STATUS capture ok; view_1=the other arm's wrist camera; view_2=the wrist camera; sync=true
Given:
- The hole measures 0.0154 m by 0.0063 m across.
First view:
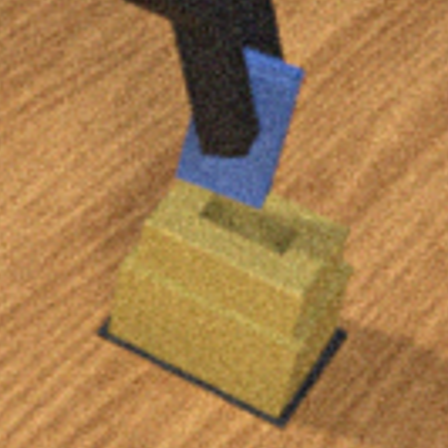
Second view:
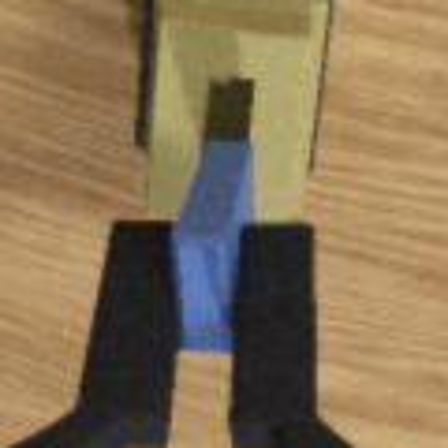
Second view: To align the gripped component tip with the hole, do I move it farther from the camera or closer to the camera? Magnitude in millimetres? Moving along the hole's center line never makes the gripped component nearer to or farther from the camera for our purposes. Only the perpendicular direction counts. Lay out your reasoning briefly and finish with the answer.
The second view: tip at (233, 191), hole at (225, 131)
The first view: tip at (222, 187), hole at (248, 224)
Let g be the gap along the axis, d the offset away from the second view's camera, and s the offset to the right in the second view
s ≈ 2.4 mm
In the second view it looks 7.2 mm out along the axis: 0.41 g + 0.91 d - 0.02 s = 7.2
In the first view it looks 4.7 mm out along the axis: 0.73 g + 0.24 d - 0.64 s = 4.7
Solving: g = 7.0 mm, d = 4.8 mm
=> closer, 4.8 mm
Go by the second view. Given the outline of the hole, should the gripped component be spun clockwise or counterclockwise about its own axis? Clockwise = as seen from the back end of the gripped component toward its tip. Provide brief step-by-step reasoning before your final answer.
Across its tip, its midline runs from (218, 190) to (248, 191)
Matched to the hole, that would run from (218, 188) to (248, 193)
So it's rolled about 7° counterclockwise
=> clockwise
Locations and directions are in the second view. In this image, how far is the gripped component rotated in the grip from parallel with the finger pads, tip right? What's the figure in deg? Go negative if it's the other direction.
3
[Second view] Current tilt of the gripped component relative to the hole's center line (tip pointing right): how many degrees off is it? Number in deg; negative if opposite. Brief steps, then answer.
Tip at (233, 191)
20 mm back along its center line: (209, 272)
If it were straight, that would be at (219, 275)
The difference has a component of 10.3 px left
At about 9.83 px/mm, that's 10.3 / 9.83 = 1.0 mm
Its back end leans asin(1.0 / 20) = 3° that way, so its tip points right
=> 3
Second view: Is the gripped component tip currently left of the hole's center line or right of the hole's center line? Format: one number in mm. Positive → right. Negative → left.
2.4
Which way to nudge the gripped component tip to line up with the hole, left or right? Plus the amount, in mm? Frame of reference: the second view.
left, 2.4 mm
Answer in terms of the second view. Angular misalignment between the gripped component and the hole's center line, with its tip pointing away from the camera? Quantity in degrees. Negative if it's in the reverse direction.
1
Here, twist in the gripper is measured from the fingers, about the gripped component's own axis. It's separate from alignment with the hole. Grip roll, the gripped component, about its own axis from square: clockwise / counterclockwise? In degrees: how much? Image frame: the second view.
0 deg
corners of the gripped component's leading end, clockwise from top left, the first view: (188, 166), (263, 194), (256, 208), (180, 179)
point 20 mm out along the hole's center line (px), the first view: (270, 132)
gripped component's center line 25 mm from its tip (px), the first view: (255, 63)
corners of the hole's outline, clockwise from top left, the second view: (205, 73), (255, 79), (244, 186), (195, 180)
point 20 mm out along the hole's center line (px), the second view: (209, 202)
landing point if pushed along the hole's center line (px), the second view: (237, 167)
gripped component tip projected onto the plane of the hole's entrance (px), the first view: (215, 218)
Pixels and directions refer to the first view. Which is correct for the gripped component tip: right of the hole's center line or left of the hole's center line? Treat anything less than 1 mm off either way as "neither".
left
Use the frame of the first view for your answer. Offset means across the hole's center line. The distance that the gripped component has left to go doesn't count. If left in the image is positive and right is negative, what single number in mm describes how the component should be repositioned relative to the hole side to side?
-5.4 mm
